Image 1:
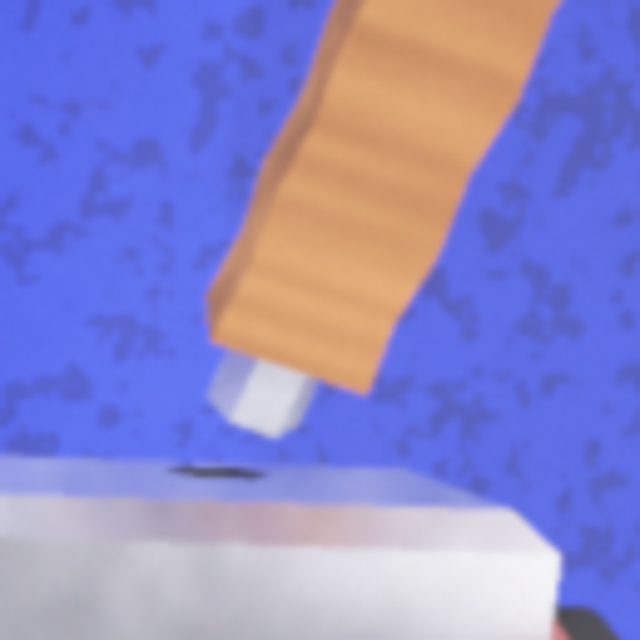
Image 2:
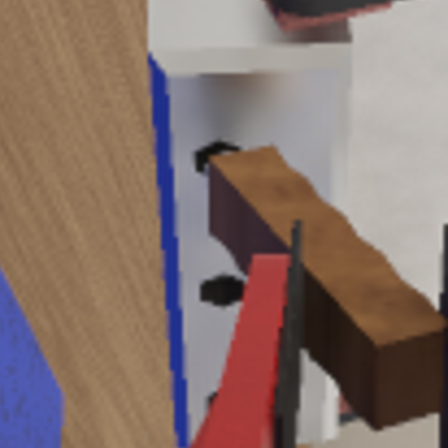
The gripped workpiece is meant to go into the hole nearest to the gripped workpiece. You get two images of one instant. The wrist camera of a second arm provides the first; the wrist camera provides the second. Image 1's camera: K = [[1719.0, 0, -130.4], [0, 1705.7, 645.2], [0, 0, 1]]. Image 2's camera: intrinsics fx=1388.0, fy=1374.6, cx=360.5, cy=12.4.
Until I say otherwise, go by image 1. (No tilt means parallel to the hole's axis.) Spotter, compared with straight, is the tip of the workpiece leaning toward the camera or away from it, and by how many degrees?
Away from the camera, 17°
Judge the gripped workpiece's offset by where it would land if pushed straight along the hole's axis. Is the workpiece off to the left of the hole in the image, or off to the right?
It's off to the right.
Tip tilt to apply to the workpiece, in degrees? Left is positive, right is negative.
-19°
